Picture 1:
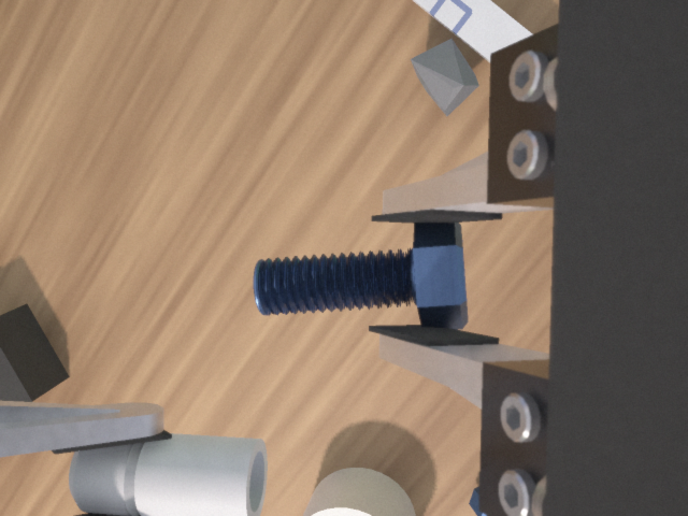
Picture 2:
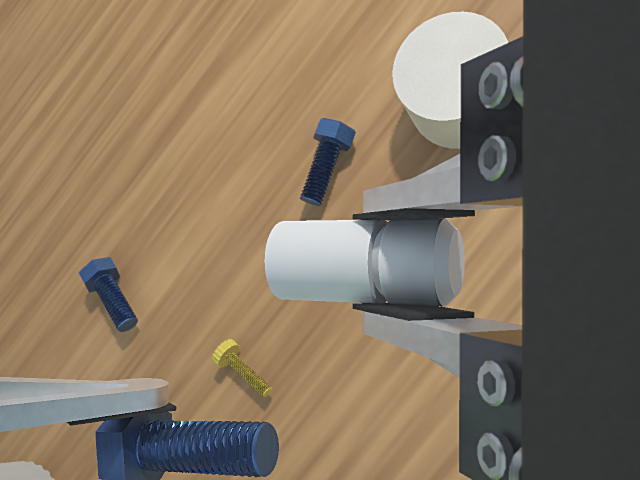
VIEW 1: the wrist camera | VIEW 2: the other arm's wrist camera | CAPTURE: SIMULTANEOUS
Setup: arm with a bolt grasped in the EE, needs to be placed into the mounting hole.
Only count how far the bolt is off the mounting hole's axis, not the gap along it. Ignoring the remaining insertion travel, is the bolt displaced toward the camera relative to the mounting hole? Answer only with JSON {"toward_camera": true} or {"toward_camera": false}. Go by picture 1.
{"toward_camera": true}
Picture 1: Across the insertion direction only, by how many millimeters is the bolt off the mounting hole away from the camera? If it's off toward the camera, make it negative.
-10.8 mm
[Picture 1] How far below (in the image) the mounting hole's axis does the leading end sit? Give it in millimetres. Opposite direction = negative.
-33.2
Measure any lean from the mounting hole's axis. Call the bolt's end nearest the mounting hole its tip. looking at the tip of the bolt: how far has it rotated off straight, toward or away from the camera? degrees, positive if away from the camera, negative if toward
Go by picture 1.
+3°
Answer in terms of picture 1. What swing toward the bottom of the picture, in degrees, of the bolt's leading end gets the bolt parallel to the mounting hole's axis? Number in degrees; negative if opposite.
-5
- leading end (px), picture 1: (261, 287)
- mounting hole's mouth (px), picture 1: (257, 481)
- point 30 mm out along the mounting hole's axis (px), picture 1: (427, 493)
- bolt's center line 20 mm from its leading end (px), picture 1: (377, 279)
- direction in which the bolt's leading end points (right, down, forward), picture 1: [-0.98, 0.07, 0.18]
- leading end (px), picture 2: (267, 449)
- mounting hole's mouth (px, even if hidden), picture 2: (284, 260)
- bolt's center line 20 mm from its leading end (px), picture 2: (177, 446)
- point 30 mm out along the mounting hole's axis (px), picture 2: (158, 258)
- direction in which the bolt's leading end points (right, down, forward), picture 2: [0.91, -0.09, -0.40]
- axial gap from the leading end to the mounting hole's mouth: 1.1 mm
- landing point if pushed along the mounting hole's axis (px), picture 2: (272, 450)
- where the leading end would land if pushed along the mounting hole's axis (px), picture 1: (255, 287)
